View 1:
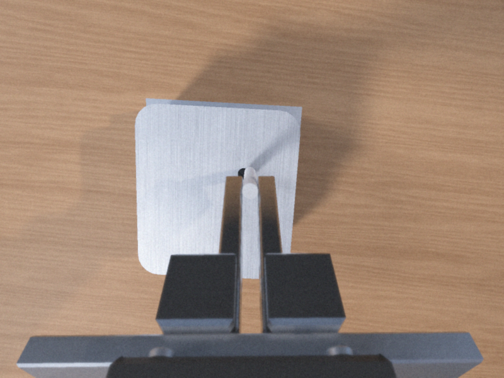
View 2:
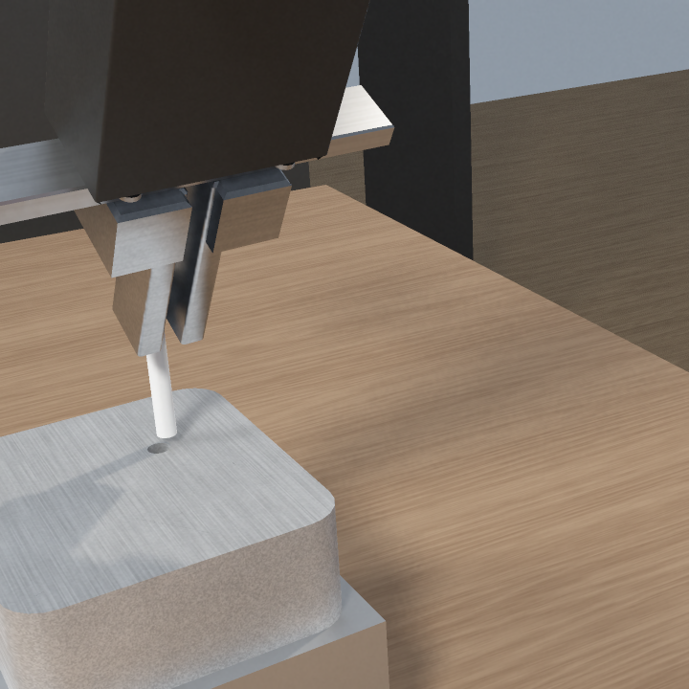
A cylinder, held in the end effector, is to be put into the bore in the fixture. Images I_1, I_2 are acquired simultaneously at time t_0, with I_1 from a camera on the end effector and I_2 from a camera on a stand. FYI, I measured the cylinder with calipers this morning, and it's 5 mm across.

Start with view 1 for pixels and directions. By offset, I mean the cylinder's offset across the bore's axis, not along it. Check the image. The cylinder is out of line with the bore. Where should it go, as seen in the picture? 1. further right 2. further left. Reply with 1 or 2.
2

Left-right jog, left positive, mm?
3.0 mm

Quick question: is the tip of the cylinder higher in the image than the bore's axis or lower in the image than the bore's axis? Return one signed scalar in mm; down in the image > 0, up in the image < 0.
-1.2

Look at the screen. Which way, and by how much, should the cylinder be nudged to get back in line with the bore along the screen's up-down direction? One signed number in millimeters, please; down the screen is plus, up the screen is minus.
+1.2 mm

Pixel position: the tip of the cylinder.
(250, 172)

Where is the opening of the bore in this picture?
(243, 174)

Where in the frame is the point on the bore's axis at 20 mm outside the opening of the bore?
(242, 181)

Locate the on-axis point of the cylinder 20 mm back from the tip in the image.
(250, 179)

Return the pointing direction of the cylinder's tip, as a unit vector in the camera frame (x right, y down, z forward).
[-0.01, -0.19, 0.98]

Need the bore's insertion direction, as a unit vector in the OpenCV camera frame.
[-0.01, -0.19, 0.98]

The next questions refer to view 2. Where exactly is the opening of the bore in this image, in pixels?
(158, 448)

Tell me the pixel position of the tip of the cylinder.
(166, 433)

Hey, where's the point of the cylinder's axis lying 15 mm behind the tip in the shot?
(159, 378)

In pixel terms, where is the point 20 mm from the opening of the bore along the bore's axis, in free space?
(149, 374)

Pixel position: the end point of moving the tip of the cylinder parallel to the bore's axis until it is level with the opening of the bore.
(168, 442)

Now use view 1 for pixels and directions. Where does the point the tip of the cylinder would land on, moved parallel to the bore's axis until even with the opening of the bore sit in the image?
(250, 171)

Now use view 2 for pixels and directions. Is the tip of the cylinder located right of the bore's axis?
yes

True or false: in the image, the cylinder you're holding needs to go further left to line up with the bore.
True
